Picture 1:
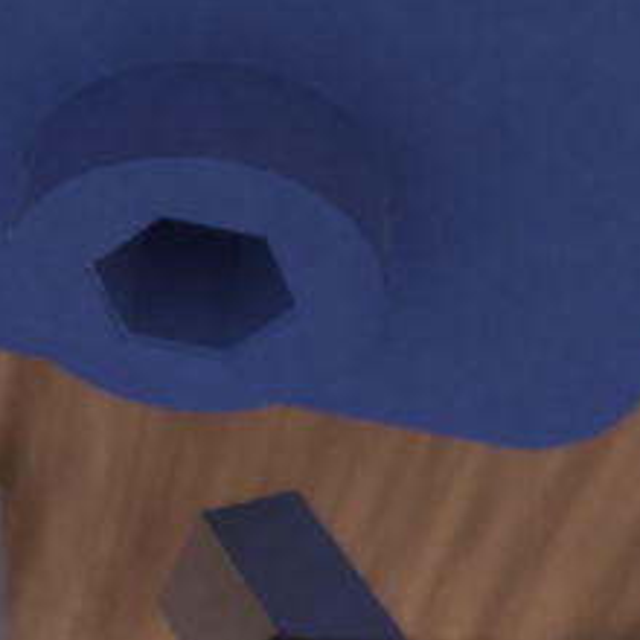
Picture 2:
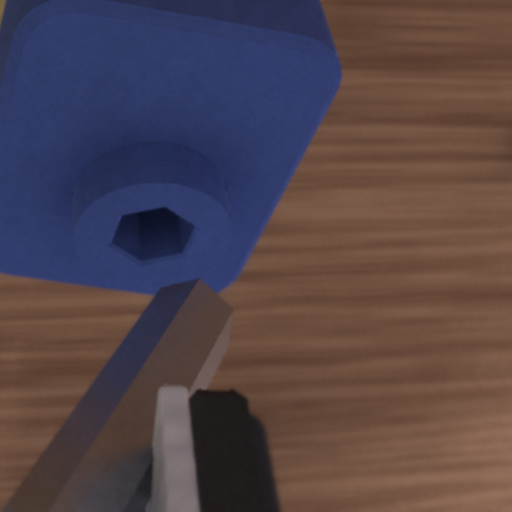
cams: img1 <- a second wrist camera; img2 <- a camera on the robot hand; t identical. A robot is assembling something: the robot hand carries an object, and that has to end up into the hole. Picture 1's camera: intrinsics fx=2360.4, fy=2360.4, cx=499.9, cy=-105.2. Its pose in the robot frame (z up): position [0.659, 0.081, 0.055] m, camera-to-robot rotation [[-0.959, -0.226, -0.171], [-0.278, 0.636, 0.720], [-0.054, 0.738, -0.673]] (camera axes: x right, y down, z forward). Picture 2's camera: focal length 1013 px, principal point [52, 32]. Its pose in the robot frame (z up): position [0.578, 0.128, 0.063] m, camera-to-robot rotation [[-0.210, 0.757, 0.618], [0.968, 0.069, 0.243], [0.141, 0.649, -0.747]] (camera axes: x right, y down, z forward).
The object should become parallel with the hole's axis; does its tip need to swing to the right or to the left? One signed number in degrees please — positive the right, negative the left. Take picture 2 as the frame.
-20
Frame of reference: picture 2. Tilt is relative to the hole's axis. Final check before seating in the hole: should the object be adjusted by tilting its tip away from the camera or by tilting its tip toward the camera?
It should be adjusted by tilting its tip 28° toward the camera.
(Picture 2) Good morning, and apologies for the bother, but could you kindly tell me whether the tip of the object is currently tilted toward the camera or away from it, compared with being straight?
Away
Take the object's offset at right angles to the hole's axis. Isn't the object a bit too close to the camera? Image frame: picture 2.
Yes
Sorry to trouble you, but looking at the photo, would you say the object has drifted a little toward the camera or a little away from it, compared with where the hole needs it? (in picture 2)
toward
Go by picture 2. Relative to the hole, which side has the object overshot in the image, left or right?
Right
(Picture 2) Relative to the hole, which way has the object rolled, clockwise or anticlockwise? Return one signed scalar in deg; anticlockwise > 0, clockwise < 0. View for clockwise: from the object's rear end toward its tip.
12
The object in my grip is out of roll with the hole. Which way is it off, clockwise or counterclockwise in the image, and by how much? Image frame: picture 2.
Counterclockwise, by 12°.
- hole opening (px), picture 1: [194, 291]
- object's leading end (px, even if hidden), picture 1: [248, 571]
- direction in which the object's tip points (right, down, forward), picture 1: [-0.42, -0.24, 0.88]
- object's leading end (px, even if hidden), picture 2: [195, 315]
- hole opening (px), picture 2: [153, 236]
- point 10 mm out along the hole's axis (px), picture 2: [160, 326]
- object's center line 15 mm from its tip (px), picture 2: [137, 410]
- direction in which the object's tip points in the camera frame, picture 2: [0.41, -0.21, 0.89]
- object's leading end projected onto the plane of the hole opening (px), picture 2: [183, 215]
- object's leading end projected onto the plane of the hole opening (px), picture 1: [274, 340]
